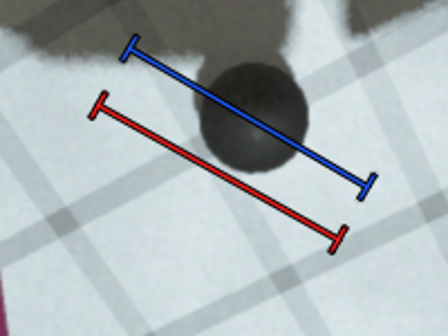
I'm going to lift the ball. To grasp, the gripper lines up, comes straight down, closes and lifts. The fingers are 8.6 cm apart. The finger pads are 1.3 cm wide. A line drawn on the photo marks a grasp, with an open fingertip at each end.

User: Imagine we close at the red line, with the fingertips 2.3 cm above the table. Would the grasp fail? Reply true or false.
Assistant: true
